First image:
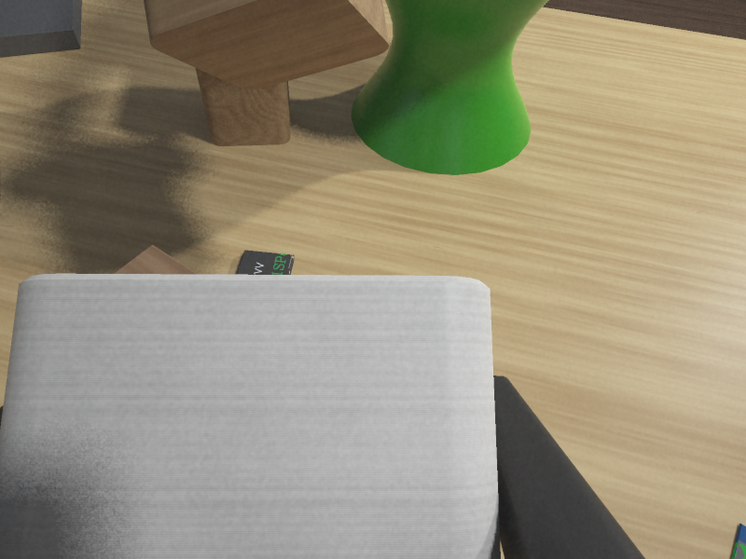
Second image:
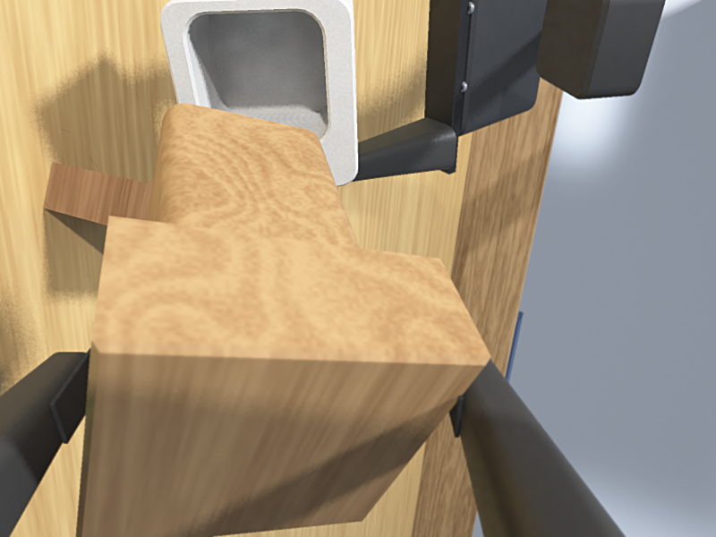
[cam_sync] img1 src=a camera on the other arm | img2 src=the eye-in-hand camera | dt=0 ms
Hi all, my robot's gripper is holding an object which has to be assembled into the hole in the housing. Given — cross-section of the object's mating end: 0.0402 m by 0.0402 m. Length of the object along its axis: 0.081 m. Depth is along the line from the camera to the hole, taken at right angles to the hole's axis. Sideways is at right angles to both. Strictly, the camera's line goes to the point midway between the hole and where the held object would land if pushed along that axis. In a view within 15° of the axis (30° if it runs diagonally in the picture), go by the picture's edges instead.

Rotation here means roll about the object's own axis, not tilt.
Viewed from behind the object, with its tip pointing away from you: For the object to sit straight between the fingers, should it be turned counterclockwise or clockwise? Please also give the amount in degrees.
20.8 degrees counterclockwise
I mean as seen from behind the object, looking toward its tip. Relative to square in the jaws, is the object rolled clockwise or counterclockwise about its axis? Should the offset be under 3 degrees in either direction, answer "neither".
clockwise
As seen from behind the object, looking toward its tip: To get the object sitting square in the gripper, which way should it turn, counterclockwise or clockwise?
counterclockwise
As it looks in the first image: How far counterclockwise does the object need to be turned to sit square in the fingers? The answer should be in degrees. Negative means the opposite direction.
-20.8
